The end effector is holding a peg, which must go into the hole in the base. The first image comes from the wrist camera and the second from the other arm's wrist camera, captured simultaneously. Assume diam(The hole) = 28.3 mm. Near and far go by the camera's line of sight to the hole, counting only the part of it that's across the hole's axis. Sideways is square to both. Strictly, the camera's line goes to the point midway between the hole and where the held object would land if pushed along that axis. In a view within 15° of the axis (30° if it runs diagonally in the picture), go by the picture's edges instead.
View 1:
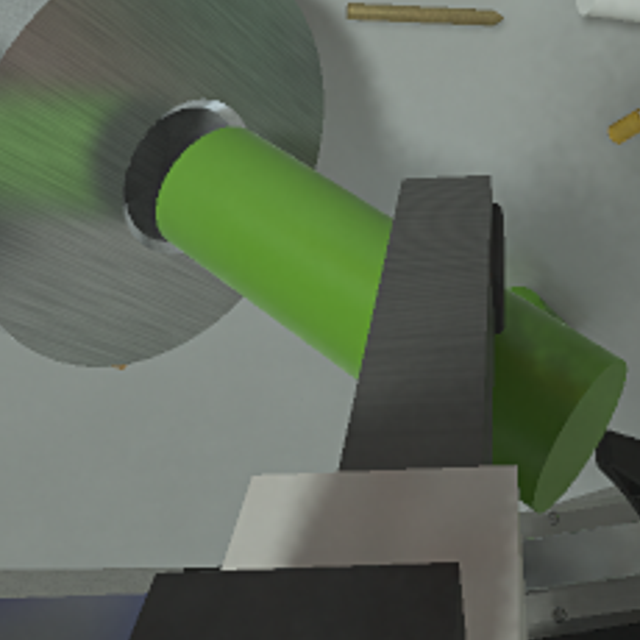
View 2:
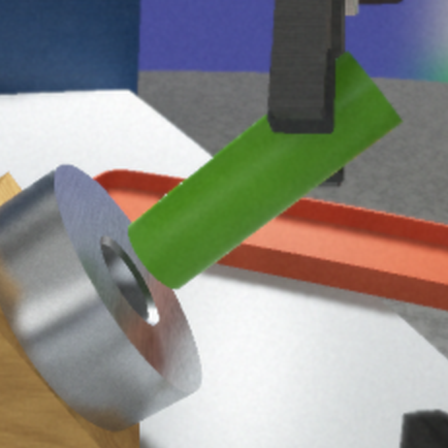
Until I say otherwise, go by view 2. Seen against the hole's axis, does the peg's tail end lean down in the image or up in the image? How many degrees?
up, 7 degrees
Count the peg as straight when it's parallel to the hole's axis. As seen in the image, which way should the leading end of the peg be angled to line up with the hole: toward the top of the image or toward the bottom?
top
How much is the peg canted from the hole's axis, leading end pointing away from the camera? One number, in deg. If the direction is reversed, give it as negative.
+9
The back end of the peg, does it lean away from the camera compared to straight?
No
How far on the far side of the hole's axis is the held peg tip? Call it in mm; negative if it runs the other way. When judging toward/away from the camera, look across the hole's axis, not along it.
+3.4
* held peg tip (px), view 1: (213,186)
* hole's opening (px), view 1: (191,176)
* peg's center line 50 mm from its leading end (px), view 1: (407,317)
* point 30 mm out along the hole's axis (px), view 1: (300,218)
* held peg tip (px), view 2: (156,255)
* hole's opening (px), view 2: (129,279)
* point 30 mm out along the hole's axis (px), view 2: (211,230)
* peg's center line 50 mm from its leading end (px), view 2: (280,158)
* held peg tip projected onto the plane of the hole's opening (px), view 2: (128,272)
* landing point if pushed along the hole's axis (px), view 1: (177,172)
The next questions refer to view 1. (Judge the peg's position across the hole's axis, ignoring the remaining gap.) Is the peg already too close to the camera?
Yes
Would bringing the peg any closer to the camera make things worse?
Yes
